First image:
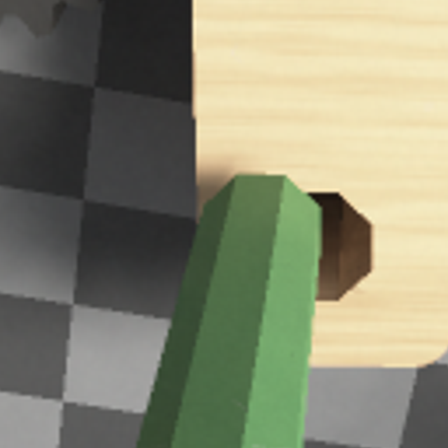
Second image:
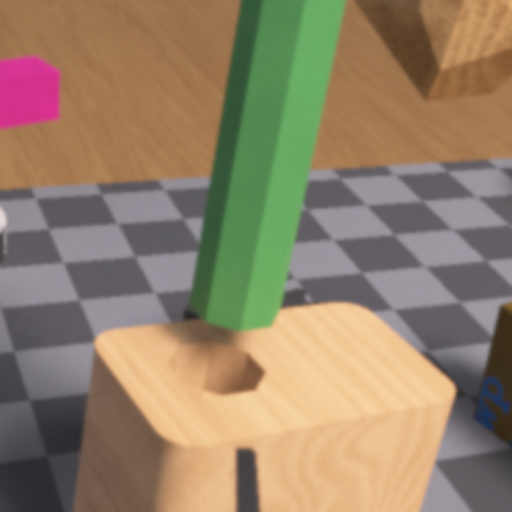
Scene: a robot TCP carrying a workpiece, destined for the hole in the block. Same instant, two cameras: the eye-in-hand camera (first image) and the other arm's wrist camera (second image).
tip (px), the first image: (262, 228)
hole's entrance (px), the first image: (313, 247)
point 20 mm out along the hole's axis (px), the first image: (307, 308)
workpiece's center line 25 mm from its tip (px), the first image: (247, 308)
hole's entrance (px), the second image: (216, 367)
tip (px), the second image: (234, 308)
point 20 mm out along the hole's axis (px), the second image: (235, 266)
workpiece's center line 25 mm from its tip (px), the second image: (259, 178)
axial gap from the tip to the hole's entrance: 7.6 mm
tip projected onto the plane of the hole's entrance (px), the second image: (227, 344)
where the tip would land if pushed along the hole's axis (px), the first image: (266, 207)
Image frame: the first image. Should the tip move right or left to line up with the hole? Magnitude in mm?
7.3 mm right
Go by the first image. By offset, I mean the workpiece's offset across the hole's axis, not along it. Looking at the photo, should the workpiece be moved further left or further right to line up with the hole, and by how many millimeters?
Further right, 7.3 mm
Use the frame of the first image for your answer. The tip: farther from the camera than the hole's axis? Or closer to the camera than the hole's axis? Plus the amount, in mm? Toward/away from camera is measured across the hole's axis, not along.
4.9 mm closer
